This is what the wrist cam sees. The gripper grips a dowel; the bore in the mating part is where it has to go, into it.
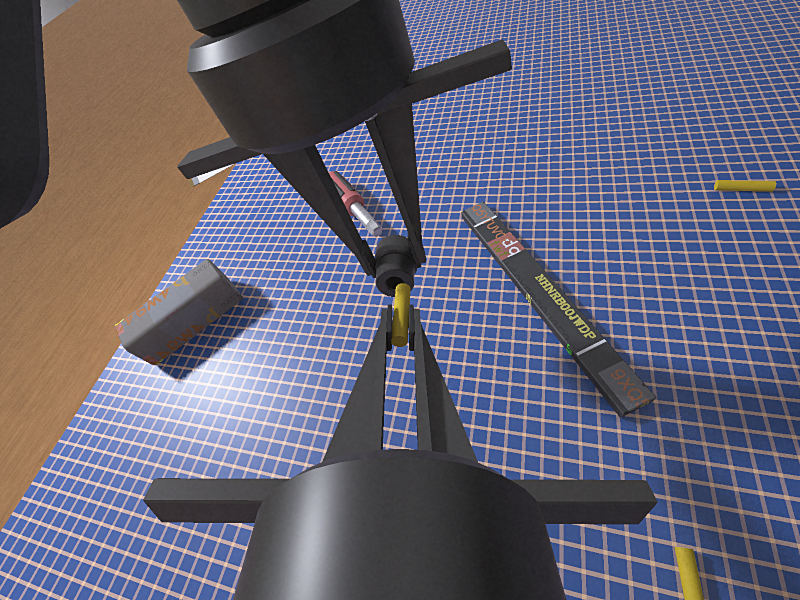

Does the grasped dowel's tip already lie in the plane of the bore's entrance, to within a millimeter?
No

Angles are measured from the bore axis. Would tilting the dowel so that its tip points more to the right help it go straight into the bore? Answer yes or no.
no

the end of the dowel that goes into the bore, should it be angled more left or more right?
left

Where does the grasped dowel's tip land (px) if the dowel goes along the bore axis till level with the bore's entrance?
[403, 276]

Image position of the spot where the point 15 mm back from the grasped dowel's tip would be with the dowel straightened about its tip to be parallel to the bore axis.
[402, 314]

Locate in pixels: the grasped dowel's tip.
[403, 289]

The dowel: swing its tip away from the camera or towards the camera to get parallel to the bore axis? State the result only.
Towards

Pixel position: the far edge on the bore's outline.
[394, 290]

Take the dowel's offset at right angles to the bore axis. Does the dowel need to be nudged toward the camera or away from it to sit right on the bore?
Away from it

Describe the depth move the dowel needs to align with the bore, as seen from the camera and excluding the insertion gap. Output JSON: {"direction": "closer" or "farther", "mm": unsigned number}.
{"direction": "farther", "mm": 4.8}

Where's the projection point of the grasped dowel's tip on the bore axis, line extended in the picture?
[394, 296]

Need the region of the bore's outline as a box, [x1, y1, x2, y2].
[386, 277, 403, 290]

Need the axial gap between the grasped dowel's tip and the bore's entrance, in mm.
8.0

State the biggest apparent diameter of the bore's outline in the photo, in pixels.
17

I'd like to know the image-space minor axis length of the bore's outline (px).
13

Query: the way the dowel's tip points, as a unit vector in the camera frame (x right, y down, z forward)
[0.06, -0.69, 0.72]
